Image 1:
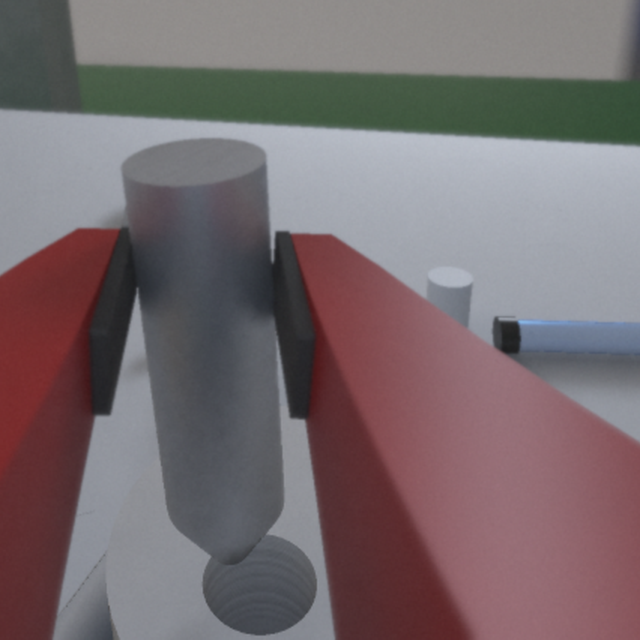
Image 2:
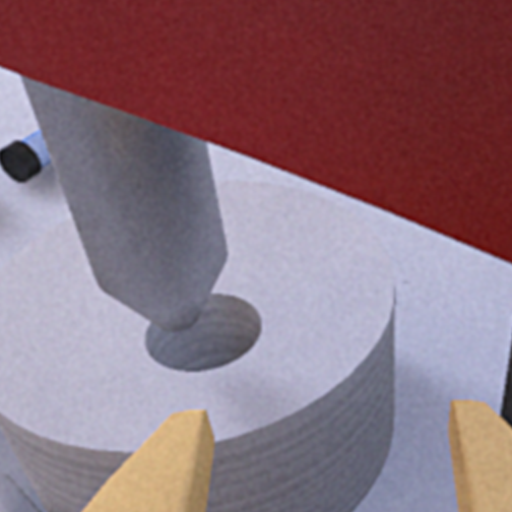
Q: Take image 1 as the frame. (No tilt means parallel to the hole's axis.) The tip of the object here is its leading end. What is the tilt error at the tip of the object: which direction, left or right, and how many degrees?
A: Right, 2°

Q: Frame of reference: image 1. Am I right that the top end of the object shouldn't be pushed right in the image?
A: No

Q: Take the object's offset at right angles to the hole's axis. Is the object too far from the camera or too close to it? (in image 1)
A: Too far from the camera, by 1.1 mm.

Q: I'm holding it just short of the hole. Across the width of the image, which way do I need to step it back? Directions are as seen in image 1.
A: To the right.
